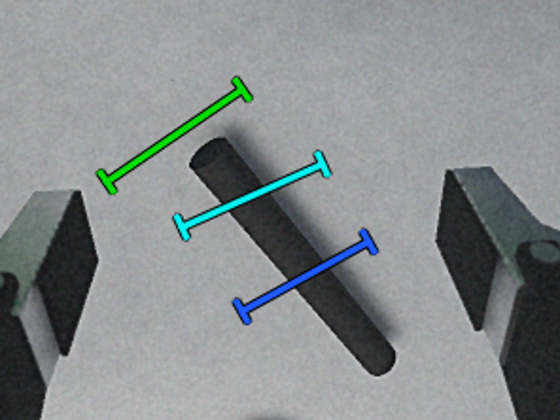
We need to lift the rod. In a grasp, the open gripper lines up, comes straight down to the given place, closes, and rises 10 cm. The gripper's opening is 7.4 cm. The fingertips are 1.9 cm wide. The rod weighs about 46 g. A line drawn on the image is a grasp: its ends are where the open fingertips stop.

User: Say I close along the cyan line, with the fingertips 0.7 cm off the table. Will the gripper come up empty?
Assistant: No
